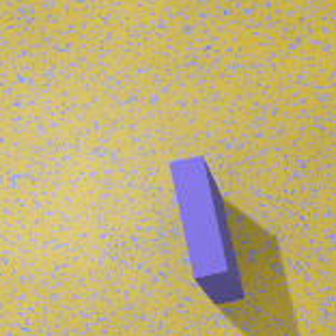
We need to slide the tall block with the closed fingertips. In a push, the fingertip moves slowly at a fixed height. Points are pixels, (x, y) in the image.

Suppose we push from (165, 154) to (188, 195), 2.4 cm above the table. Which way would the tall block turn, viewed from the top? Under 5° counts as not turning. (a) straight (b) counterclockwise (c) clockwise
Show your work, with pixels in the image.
In the image, it goes mostly down.
The center of mass is at (209, 234). Projected to the push's height, it's at (211, 239).
The push's line passes through the center of mass.
Pushing down, through the center of mass, slides it with almost no turn.
Answer: a
